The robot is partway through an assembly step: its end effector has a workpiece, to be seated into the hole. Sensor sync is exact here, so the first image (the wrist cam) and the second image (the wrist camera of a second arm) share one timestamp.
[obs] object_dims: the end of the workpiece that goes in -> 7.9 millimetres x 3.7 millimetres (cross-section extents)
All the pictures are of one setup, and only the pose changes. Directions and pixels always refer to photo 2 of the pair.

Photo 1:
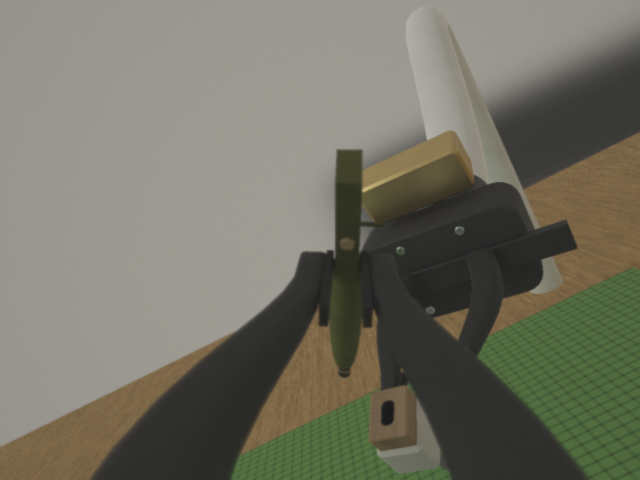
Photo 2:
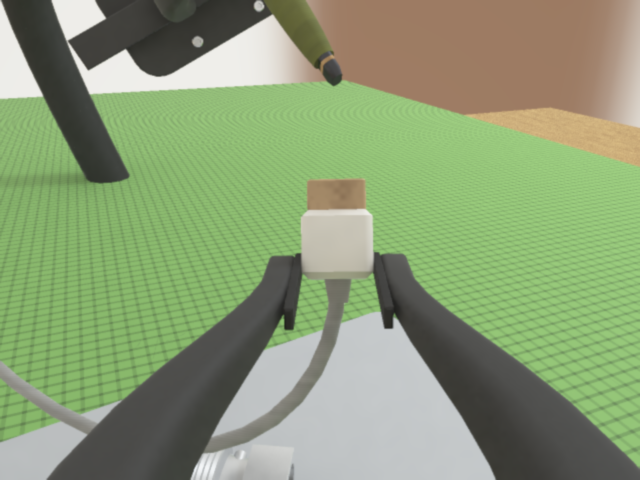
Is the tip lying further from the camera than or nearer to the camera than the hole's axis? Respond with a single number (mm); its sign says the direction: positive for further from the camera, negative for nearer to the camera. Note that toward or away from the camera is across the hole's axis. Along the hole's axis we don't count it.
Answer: -1

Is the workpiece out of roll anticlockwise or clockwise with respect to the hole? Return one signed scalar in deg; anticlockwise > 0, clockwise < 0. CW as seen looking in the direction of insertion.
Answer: +3

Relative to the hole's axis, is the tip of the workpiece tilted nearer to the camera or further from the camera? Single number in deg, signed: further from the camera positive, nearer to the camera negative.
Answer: 0
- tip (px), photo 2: [337, 80]
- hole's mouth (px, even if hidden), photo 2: [336, 185]
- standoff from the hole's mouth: 27 mm

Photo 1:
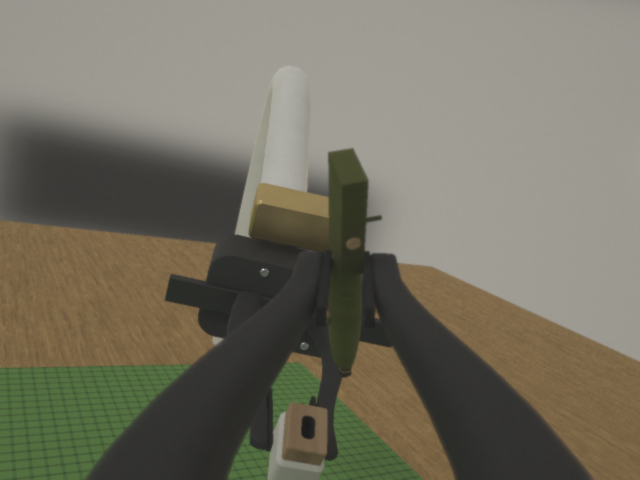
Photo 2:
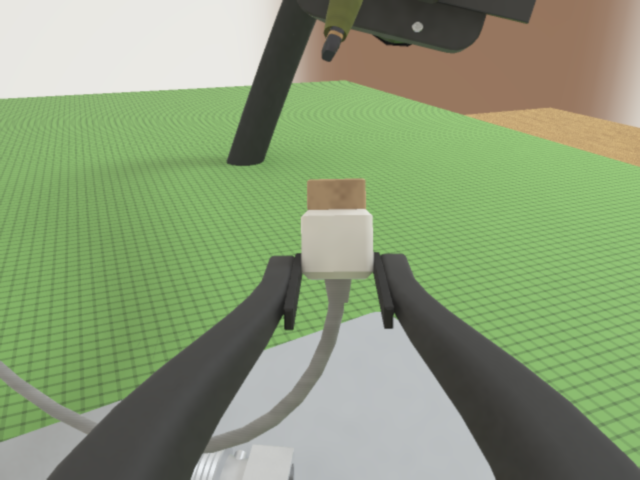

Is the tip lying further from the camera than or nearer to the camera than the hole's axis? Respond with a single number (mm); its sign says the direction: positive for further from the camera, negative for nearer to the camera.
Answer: +1

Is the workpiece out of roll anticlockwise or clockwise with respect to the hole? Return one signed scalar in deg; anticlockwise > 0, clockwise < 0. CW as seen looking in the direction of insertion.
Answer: +16

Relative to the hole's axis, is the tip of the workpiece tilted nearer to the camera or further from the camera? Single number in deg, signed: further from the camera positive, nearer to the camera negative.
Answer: -7
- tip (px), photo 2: [328, 56]
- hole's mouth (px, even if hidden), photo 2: [336, 185]
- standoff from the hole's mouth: 35 mm

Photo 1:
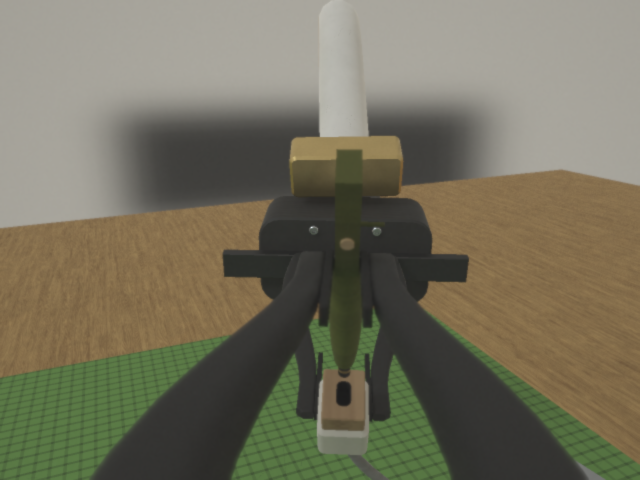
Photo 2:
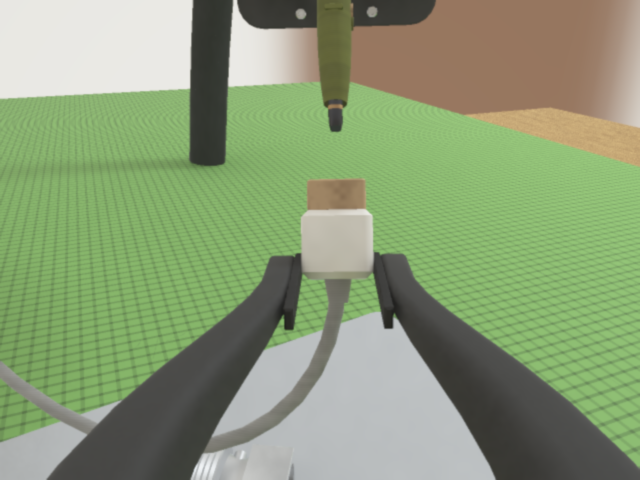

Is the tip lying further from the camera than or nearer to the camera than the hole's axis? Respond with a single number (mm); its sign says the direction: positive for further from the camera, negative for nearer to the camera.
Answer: 0

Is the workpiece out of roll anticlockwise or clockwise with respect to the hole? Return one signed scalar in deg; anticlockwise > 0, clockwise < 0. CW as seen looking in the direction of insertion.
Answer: 0

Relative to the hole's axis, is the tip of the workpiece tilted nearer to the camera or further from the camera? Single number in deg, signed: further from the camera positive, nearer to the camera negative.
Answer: 0
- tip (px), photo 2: [335, 128]
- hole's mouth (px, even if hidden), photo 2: [336, 185]
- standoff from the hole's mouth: 15 mm

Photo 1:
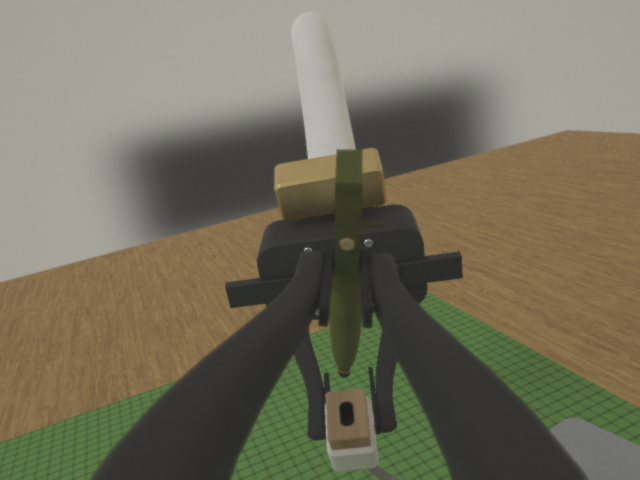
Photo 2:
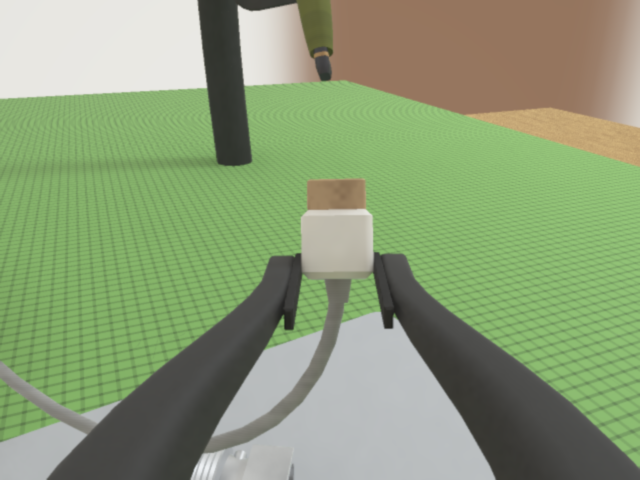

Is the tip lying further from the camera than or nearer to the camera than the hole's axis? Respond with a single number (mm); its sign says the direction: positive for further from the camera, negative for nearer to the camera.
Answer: 0

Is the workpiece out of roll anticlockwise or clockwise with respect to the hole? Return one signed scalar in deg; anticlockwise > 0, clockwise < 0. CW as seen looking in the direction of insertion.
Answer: -5

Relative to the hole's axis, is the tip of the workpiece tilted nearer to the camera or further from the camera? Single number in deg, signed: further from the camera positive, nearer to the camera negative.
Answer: 0
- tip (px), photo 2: [325, 77]
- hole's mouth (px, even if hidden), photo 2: [336, 185]
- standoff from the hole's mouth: 29 mm

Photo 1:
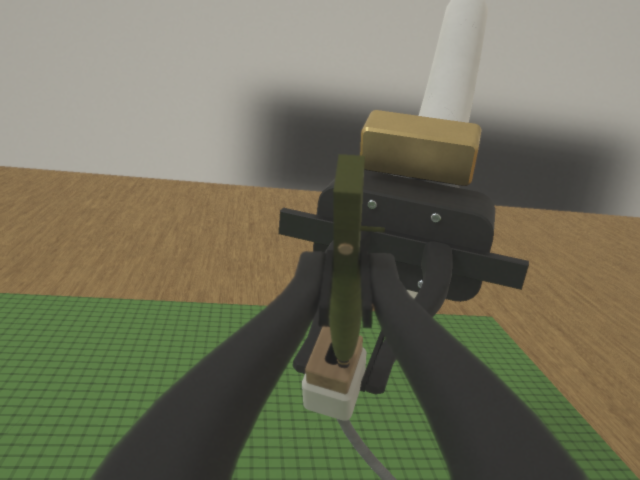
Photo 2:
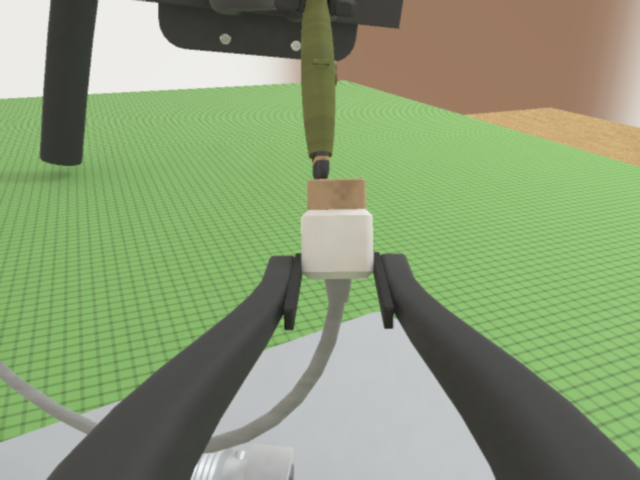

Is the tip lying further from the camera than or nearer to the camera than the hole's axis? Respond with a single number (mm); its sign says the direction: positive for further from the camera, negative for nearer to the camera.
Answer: +3

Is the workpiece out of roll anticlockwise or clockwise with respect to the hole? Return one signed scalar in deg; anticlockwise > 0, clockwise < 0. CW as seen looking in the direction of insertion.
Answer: +12

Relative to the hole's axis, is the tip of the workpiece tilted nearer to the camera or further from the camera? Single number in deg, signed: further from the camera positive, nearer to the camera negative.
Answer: -4
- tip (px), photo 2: [321, 179]
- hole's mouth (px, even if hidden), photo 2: [336, 185]
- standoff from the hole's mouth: 2 mm

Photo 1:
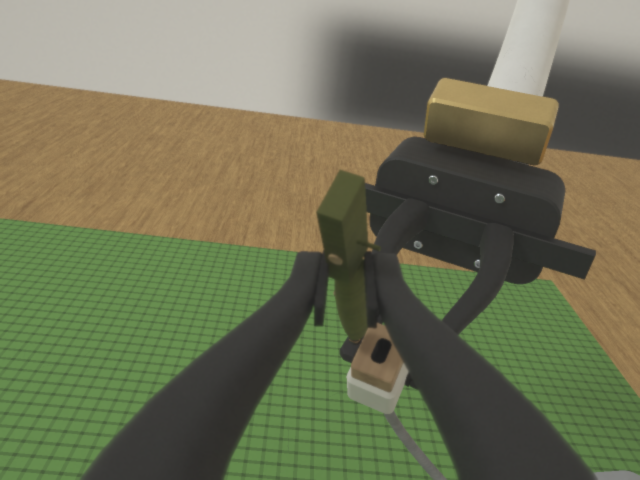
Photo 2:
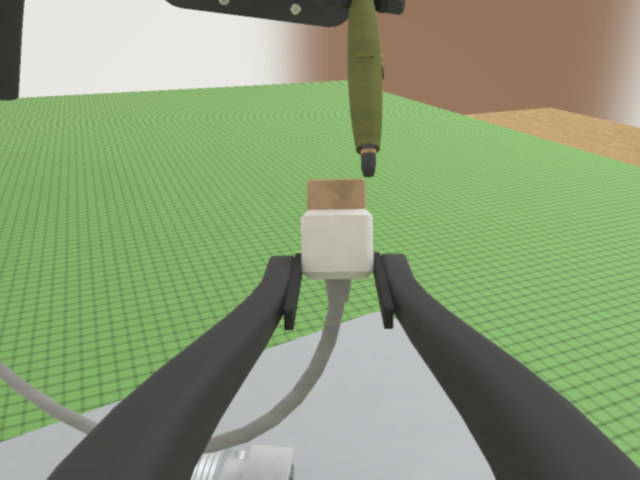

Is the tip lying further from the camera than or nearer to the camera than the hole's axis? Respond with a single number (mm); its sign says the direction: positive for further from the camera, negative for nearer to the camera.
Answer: 0

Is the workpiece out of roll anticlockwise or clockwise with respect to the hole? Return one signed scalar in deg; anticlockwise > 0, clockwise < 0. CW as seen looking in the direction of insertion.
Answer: 0

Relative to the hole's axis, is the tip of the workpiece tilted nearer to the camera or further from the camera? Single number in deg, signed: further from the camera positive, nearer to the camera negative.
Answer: -8
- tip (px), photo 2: [368, 173]
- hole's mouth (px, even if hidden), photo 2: [336, 185]
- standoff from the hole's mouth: 3 mm
